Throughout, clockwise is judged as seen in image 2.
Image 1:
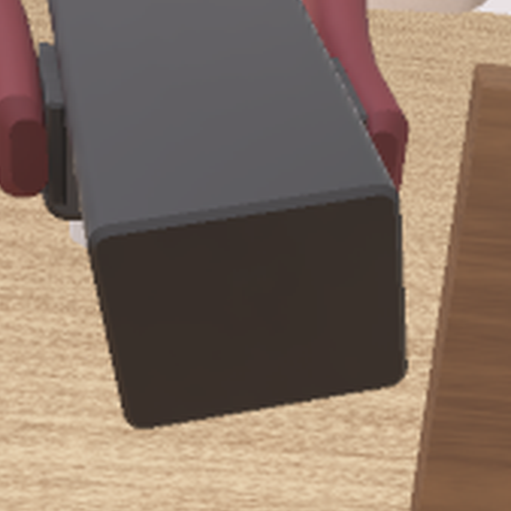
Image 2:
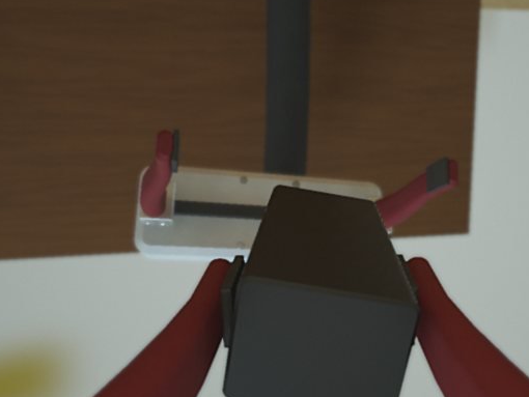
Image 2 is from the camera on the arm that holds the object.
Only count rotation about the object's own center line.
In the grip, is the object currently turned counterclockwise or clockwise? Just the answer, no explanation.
clockwise

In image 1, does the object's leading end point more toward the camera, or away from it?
toward

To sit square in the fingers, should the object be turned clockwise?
no

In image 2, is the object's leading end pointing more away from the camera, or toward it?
away
